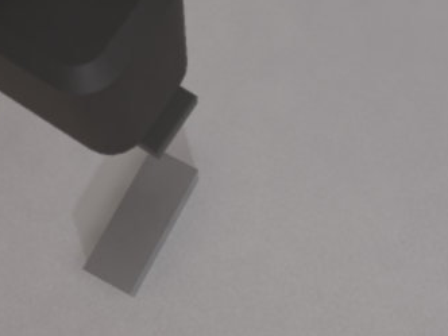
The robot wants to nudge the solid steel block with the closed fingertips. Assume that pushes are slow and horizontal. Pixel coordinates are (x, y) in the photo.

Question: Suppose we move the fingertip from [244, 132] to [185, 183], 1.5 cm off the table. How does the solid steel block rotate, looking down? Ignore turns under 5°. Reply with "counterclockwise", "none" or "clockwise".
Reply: none
